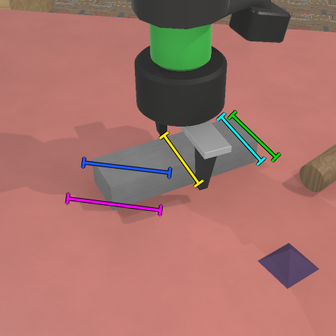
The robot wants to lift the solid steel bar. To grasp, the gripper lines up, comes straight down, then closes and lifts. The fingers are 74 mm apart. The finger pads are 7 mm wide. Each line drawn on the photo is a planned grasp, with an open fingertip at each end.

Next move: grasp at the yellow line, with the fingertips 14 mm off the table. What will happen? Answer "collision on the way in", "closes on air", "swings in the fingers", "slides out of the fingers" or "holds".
holds
